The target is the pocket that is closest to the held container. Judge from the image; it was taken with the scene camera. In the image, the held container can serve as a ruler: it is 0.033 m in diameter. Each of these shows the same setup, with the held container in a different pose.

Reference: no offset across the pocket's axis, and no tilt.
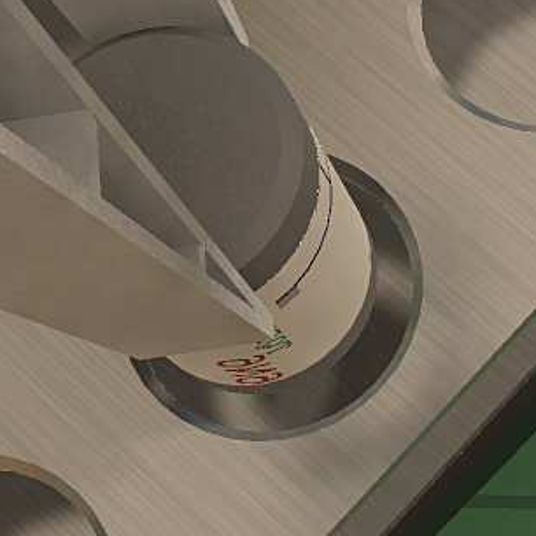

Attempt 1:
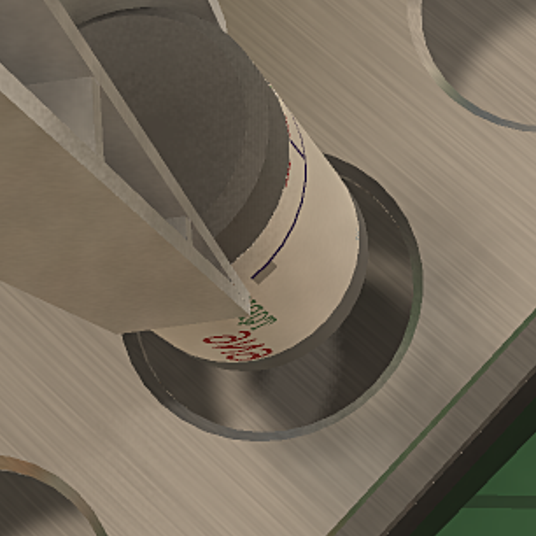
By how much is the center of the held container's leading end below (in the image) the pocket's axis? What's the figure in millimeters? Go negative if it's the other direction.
-3.8
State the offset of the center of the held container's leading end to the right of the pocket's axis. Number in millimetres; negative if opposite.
-1.5
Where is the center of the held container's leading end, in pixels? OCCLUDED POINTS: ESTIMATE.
(259, 262)
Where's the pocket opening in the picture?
(270, 290)
